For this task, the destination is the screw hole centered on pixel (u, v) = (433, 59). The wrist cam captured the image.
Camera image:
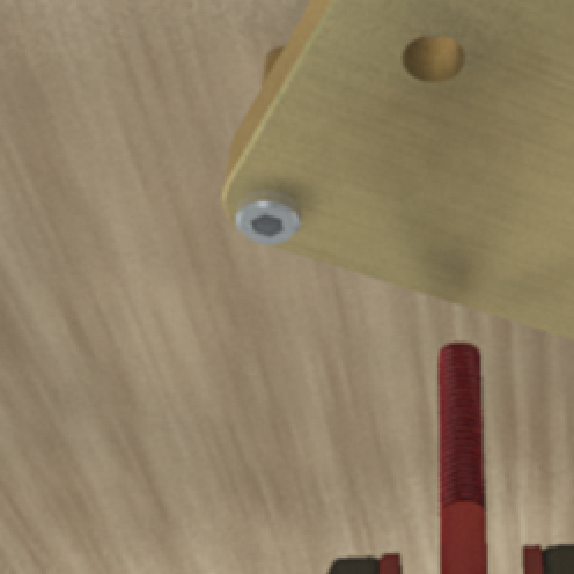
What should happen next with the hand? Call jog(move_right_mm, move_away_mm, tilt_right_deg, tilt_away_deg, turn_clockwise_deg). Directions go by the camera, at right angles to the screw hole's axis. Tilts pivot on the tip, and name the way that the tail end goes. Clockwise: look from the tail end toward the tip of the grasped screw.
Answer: jog(-2.2, -39.4, 0, 0, 0)
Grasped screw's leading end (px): (459, 353)
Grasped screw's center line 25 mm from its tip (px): (463, 558)
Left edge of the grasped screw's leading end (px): (437, 353)
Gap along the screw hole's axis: 5.2 mm
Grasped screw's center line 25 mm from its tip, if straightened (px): (463, 558)
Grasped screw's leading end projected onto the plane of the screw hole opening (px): (458, 316)
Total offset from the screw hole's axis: 39.5 mm
